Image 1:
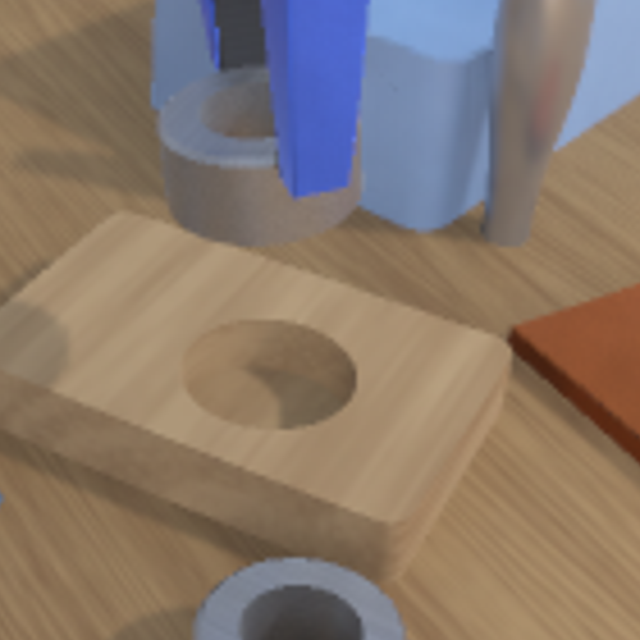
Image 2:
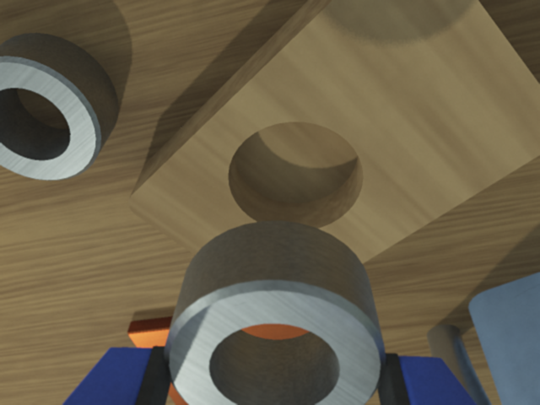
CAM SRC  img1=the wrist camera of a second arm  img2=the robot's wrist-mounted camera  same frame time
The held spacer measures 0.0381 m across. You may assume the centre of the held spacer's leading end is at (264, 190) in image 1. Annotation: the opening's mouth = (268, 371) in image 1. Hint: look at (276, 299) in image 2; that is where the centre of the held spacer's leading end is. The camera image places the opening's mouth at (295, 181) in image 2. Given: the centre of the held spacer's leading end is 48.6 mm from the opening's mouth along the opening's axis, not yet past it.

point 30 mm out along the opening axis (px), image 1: (278, 256)
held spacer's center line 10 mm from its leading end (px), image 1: (260, 145)
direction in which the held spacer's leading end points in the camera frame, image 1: [0.02, 0.79, 0.61]
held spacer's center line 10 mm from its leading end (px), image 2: (275, 336)
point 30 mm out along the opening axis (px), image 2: (294, 254)
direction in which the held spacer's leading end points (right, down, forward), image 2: [0.03, -0.51, 0.86]
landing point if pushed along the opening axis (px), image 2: (282, 165)
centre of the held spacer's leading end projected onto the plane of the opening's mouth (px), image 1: (250, 386)
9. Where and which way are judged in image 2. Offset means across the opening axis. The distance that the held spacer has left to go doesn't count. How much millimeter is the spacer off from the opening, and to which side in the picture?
3.8 mm to the left
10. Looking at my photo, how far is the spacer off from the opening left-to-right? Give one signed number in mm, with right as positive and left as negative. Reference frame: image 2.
-3.8 mm
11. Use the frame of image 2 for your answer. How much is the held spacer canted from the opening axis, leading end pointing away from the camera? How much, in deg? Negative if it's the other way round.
8
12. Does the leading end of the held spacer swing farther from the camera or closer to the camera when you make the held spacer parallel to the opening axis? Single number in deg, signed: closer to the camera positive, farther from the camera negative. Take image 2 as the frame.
8
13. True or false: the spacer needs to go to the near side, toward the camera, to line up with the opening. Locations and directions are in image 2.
False
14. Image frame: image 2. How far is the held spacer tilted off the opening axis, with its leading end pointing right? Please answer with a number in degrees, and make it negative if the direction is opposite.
-1
